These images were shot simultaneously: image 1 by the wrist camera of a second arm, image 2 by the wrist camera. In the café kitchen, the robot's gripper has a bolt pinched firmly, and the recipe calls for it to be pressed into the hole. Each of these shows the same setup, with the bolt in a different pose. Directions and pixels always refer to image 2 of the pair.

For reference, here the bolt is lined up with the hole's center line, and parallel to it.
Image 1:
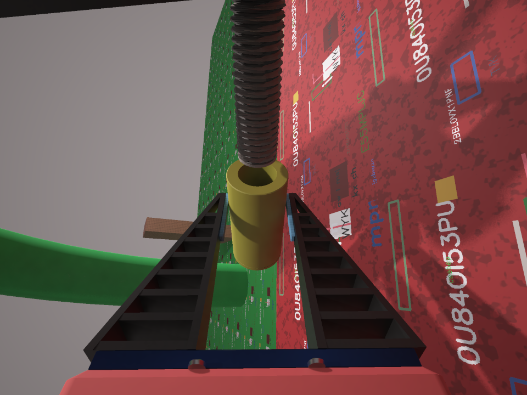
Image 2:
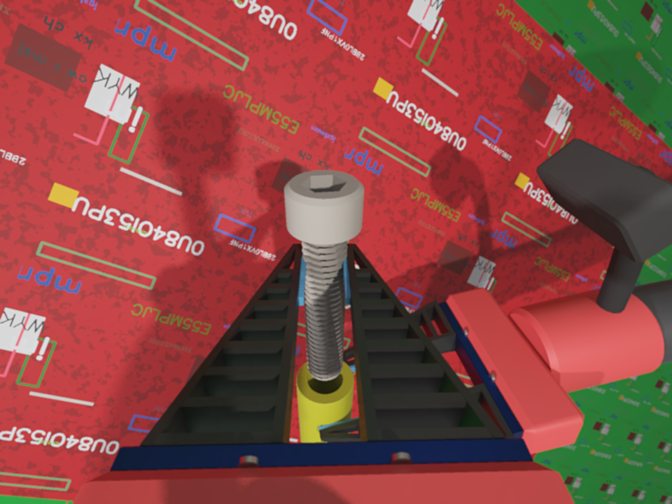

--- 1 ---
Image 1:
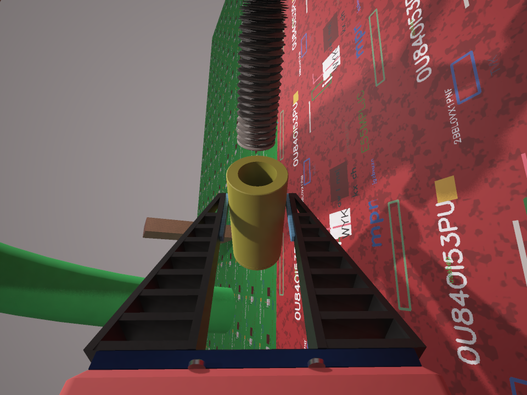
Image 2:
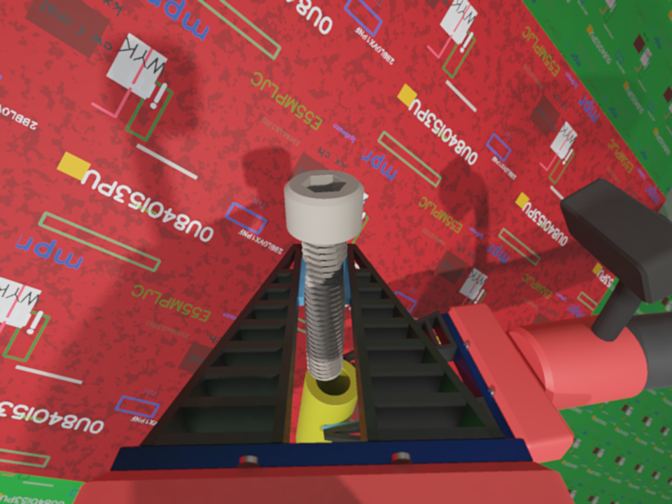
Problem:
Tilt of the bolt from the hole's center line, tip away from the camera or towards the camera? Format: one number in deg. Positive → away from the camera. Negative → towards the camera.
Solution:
-1
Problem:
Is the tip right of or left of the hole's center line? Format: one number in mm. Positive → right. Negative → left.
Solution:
-6
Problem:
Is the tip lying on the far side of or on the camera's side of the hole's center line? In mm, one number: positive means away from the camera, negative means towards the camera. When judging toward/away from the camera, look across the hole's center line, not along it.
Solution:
-3
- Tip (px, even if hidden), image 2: [325, 366]
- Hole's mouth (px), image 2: [333, 379]
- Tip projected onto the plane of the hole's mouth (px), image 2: [321, 381]
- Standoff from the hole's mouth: 15 mm

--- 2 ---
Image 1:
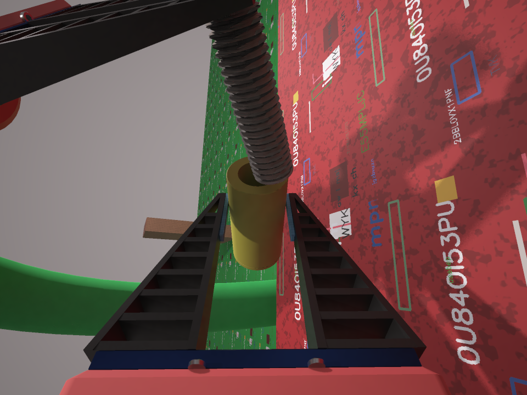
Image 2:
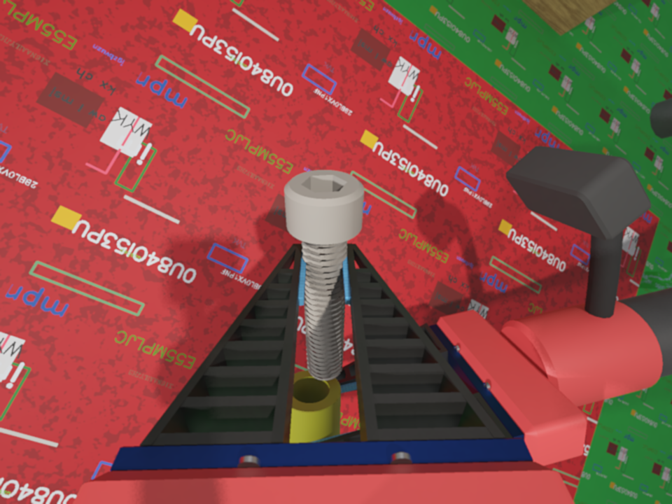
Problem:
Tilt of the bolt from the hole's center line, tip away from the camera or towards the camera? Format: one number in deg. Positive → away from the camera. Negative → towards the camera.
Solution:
14
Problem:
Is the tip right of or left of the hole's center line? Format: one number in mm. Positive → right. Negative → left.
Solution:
8
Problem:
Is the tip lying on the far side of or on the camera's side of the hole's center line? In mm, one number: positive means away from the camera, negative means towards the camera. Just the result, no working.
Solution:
9
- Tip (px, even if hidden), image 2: [325, 366]
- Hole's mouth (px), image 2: [310, 389]
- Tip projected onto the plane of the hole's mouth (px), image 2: [325, 377]
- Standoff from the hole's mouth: 8 mm
